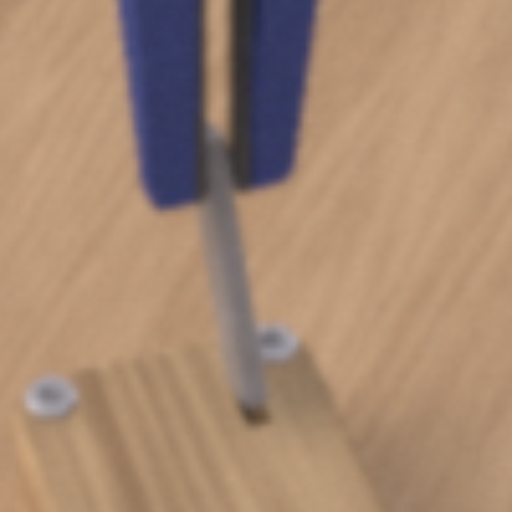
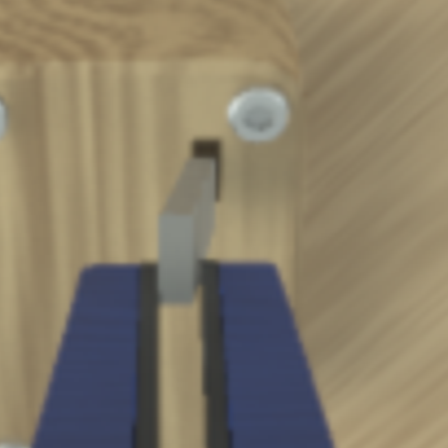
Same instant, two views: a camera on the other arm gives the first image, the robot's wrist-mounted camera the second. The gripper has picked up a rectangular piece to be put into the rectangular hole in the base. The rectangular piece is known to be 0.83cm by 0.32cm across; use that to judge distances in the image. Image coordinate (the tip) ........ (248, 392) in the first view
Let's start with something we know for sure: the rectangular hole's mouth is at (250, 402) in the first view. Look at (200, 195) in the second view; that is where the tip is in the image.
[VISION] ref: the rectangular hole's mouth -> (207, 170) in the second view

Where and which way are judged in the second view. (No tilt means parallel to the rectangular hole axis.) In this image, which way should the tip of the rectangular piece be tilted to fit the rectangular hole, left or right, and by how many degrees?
Left, 4 degrees
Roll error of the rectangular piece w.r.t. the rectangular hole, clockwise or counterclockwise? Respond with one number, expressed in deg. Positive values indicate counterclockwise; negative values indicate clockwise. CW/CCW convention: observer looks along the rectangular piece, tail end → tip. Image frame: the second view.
0
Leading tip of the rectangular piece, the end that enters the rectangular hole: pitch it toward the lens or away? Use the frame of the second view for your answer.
Toward the lens
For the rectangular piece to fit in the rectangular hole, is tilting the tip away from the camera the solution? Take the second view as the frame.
No
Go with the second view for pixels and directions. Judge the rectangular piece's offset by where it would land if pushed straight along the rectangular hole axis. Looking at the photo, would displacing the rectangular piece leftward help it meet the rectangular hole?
No
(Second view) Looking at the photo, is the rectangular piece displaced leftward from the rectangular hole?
Yes
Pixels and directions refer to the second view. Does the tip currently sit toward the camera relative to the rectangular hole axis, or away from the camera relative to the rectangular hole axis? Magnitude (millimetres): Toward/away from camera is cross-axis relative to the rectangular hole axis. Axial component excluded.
away, 1.0 mm
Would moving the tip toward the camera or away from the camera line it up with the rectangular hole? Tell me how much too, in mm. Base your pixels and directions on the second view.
toward, 1.0 mm
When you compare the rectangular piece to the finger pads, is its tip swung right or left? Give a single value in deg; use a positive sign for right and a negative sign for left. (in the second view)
4
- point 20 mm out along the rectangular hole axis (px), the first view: (259, 290)
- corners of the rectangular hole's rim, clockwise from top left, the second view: (191, 137), (222, 137), (222, 202), (192, 203)
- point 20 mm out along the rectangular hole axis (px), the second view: (212, 273)
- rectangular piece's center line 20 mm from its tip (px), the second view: (187, 229)
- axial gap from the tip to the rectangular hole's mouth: 3.4 mm
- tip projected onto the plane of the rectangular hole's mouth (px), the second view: (199, 179)
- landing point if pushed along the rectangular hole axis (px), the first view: (246, 409)
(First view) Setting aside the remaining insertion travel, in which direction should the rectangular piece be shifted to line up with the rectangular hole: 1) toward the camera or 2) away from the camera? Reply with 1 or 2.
2
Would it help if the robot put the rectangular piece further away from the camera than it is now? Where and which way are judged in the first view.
Yes
